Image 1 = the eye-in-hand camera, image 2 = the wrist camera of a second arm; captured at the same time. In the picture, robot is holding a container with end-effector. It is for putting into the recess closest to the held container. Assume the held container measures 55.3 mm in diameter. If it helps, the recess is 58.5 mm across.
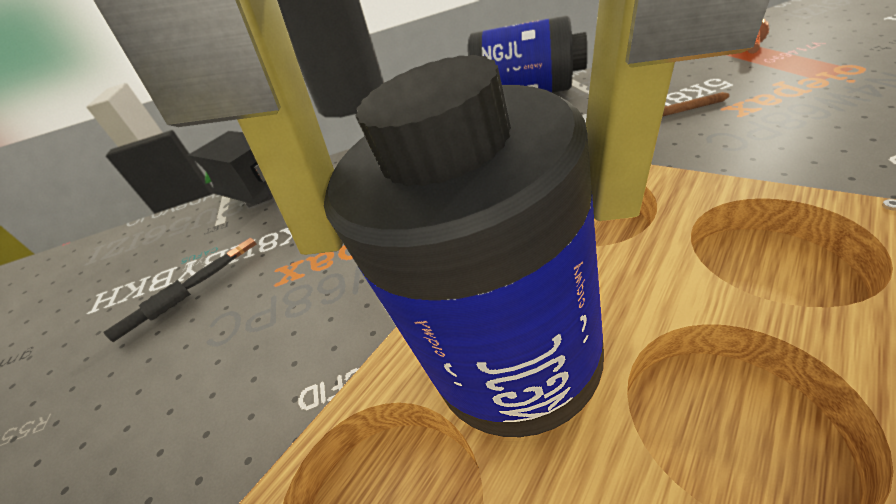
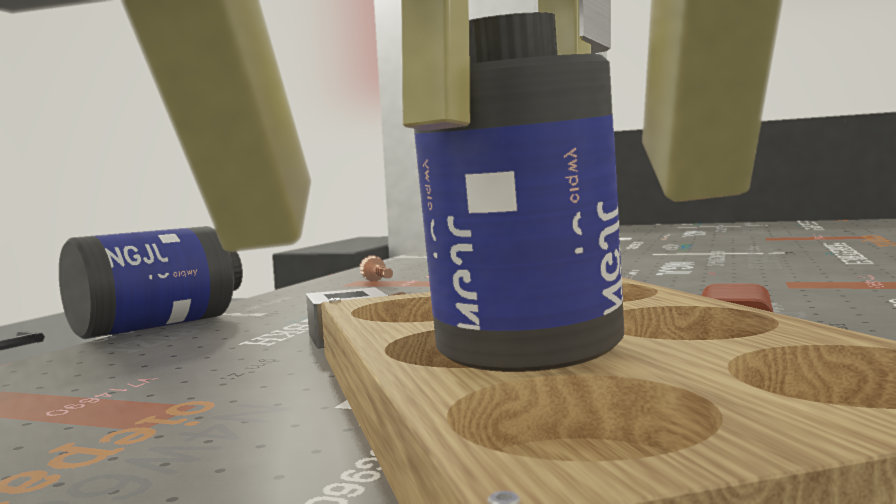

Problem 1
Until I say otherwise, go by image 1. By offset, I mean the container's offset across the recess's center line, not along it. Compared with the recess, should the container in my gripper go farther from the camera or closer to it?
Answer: It should go farther from the camera.
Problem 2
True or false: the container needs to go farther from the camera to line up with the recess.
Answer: True
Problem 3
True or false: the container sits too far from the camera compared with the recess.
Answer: False
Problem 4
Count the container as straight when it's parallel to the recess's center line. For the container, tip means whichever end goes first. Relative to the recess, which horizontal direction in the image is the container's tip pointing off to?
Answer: Right
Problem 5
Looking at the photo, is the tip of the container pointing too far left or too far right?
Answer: It's pointing too far right.
